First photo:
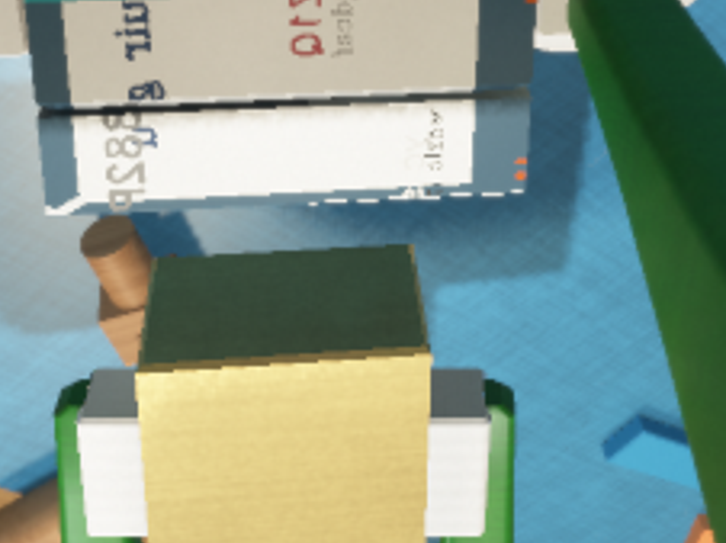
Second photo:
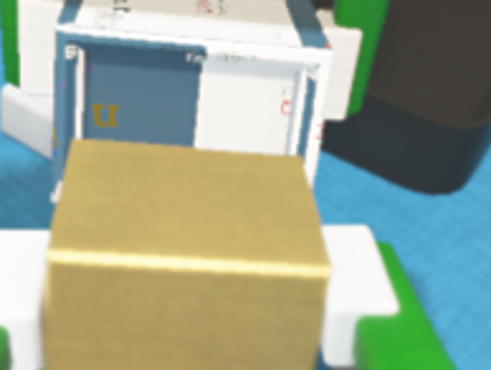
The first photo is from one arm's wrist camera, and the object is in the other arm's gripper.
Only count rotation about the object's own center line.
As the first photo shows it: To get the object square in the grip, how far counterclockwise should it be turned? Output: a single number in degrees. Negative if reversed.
-5
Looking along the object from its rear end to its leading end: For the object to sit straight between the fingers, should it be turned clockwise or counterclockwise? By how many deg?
5° counterclockwise
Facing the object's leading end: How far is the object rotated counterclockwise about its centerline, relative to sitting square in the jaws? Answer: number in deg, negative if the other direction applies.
+5
